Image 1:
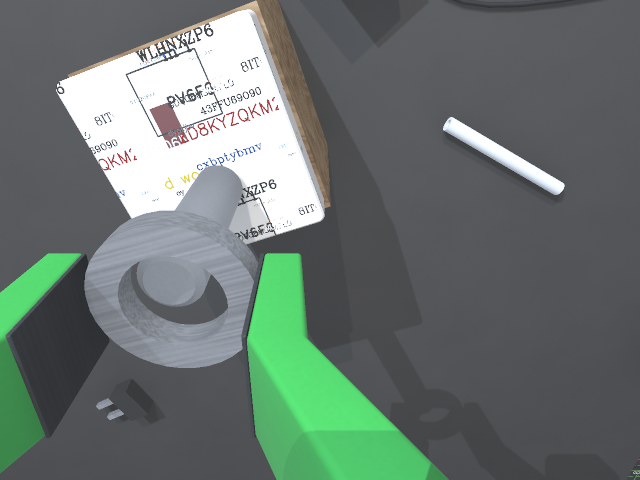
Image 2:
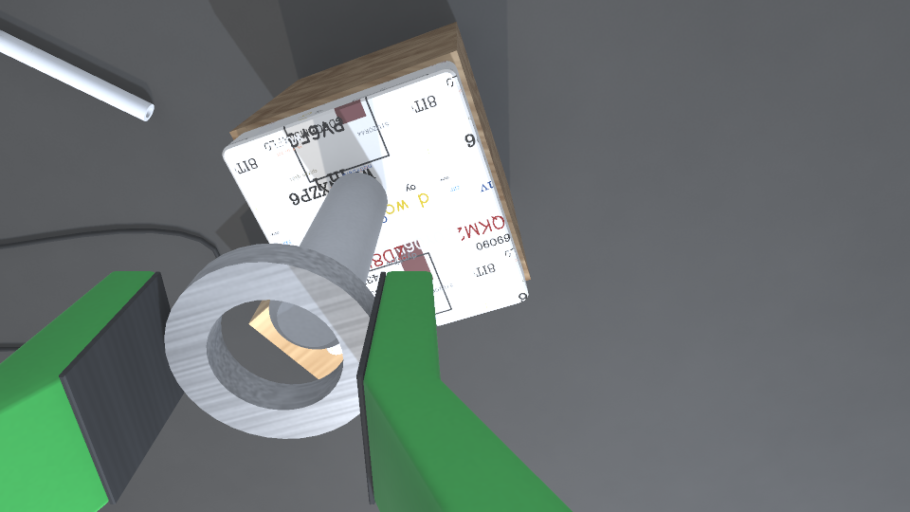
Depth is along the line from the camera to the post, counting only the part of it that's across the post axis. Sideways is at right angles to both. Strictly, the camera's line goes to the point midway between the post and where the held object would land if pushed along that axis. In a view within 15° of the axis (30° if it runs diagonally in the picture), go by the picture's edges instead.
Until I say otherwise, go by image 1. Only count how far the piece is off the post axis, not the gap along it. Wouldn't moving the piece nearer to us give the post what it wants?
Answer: No
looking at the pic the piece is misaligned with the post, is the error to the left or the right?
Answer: to the right
